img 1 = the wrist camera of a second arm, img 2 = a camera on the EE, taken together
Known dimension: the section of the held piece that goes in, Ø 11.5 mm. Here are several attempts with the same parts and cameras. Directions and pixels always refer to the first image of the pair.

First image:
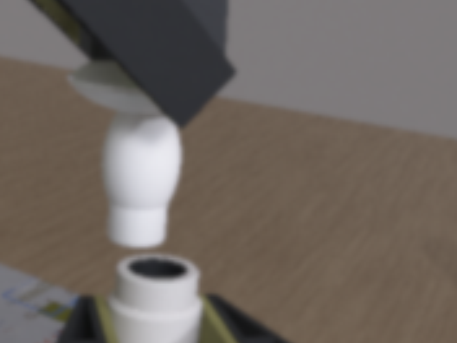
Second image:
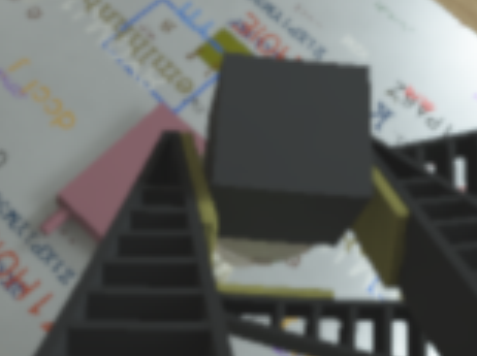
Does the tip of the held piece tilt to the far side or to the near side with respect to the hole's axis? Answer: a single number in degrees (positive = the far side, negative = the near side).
0.0
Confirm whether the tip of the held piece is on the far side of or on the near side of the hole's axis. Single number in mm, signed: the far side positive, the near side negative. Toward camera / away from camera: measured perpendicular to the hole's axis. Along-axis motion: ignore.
-9
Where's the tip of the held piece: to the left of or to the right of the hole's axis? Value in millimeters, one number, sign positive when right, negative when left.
-5
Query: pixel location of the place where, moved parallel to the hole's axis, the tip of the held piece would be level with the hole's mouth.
(132, 282)
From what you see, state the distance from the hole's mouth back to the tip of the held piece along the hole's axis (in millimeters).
10

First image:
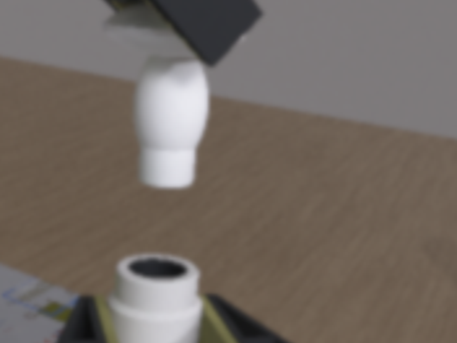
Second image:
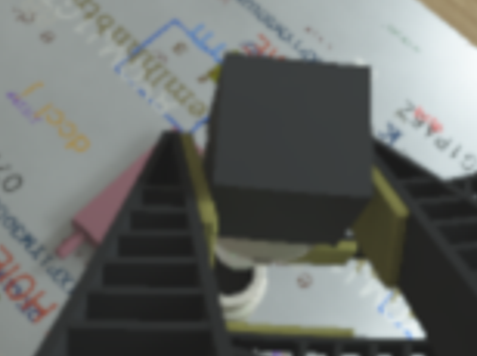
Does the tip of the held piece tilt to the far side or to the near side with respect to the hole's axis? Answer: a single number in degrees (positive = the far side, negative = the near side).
0.2
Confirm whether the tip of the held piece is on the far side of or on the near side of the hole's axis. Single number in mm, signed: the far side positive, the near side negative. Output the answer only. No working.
0
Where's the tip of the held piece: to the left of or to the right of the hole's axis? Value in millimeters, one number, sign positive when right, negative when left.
0
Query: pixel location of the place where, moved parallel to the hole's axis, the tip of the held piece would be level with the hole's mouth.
(158, 268)
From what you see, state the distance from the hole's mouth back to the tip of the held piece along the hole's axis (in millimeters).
20

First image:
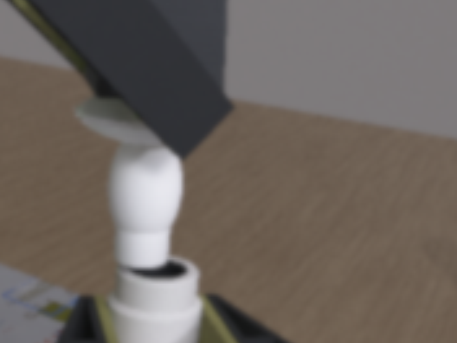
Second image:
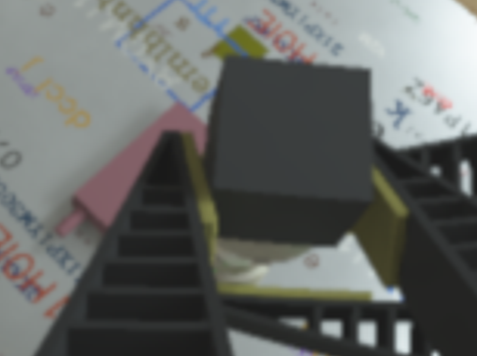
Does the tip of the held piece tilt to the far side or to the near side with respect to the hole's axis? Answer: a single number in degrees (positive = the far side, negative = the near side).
0.7
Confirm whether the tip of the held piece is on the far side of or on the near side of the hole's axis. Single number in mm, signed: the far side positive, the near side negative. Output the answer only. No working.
-1
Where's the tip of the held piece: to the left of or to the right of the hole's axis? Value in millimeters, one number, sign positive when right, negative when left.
-4
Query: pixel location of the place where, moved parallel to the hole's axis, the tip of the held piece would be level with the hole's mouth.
(139, 268)
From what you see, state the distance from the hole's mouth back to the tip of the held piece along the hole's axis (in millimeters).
2

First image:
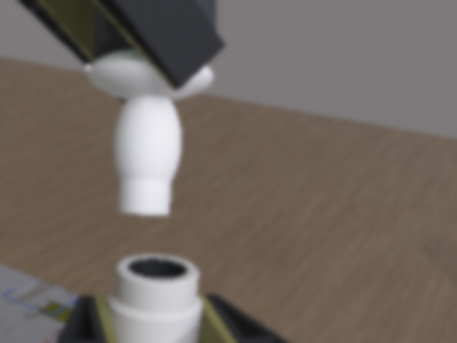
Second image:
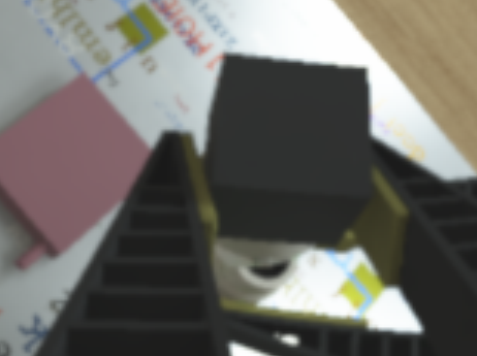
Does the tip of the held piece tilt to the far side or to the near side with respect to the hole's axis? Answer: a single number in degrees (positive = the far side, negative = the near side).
-17.2
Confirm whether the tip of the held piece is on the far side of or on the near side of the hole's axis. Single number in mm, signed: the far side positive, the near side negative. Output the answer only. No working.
10
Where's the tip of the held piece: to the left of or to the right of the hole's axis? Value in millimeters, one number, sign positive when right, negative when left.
-4
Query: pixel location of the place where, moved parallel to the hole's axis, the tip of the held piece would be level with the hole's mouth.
(140, 251)
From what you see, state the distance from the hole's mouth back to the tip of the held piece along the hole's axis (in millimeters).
9

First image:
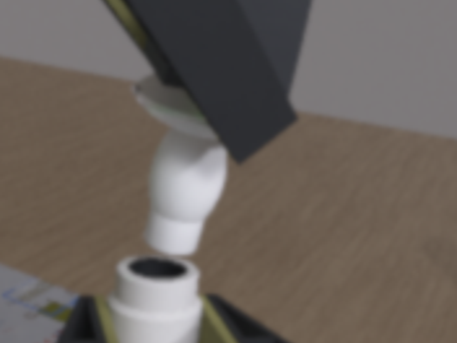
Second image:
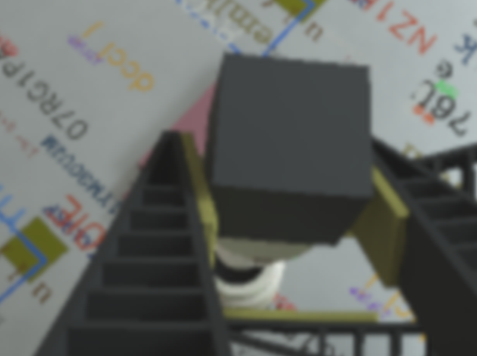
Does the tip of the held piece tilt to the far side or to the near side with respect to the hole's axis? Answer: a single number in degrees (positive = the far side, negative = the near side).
6.2
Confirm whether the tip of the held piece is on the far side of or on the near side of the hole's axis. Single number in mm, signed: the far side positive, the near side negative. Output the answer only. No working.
0
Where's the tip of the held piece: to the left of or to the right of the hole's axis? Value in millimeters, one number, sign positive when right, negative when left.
2
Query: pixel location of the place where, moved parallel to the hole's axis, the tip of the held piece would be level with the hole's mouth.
(167, 269)
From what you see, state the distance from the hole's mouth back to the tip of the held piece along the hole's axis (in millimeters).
6

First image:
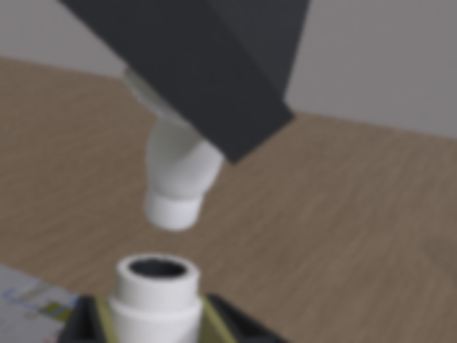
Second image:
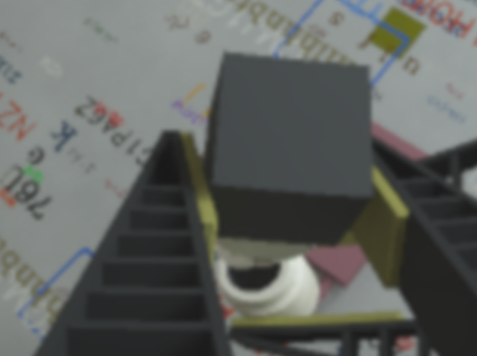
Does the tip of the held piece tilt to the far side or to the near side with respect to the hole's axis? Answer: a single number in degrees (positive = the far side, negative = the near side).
20.7
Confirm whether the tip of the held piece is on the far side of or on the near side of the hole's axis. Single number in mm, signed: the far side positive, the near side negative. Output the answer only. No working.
0
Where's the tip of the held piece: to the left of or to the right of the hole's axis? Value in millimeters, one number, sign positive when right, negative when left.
2
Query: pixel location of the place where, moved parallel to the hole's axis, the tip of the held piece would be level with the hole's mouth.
(164, 268)
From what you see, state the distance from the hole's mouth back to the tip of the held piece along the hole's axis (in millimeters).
13
